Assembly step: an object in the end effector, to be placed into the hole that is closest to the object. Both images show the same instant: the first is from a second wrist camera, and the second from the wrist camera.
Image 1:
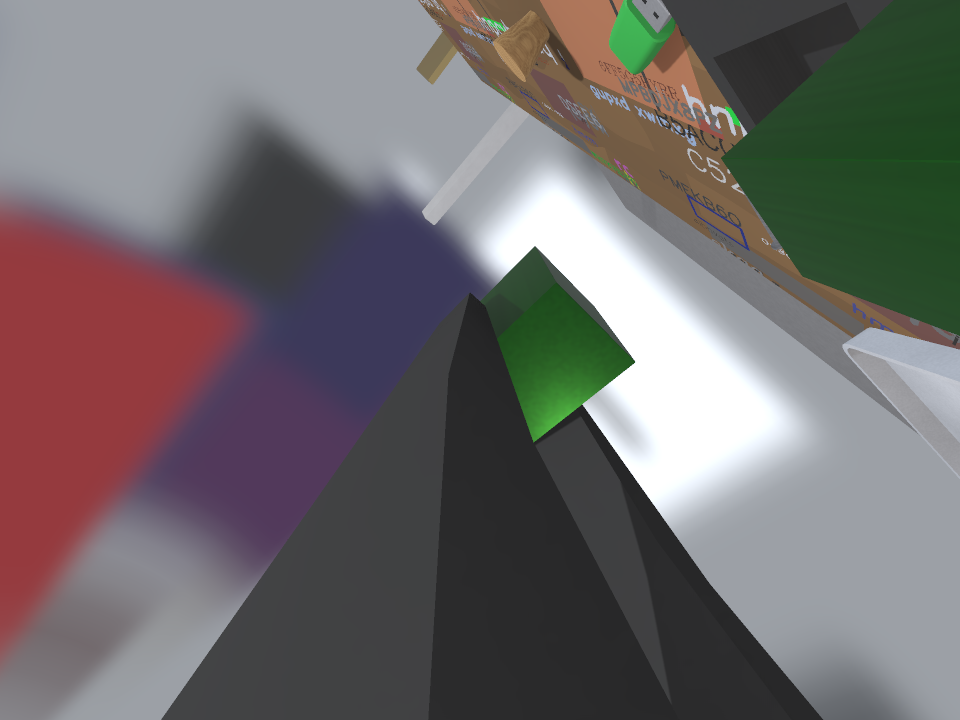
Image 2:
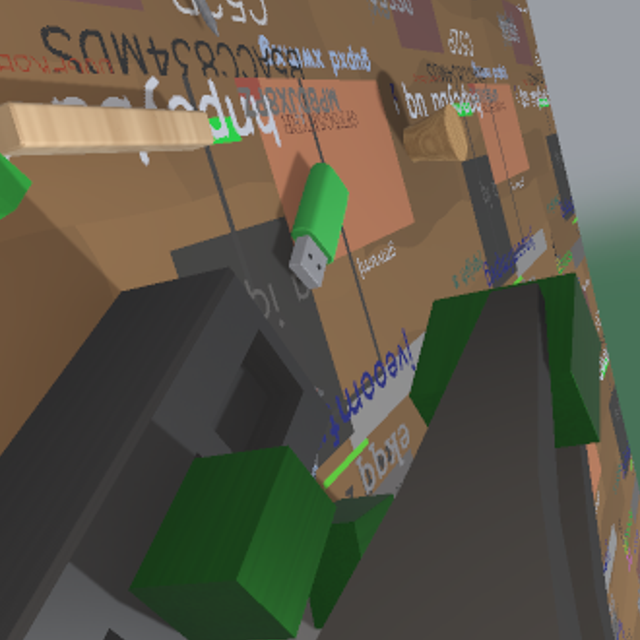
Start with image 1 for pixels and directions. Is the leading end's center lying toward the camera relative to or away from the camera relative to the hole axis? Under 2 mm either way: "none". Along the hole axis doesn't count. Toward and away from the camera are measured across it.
none
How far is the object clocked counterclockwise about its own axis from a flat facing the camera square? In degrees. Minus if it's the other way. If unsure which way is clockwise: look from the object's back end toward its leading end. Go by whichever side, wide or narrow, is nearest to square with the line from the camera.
-23
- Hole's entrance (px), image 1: (799, 97)
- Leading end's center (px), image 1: (579, 297)
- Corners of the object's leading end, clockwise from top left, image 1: (534, 245), (594, 306), (635, 362), (556, 282)
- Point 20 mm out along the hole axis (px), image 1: (680, 205)
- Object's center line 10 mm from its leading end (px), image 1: (538, 334)
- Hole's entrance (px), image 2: (261, 406)
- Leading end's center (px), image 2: (440, 378)
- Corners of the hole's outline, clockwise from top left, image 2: (259, 328), (303, 390), (264, 489), (210, 426)
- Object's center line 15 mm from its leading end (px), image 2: (514, 366)
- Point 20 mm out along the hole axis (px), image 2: (345, 393)
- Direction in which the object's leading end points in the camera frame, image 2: [-0.93, 0.19, 0.31]
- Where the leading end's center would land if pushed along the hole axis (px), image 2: (261, 407)
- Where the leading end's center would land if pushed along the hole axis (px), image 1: (800, 97)
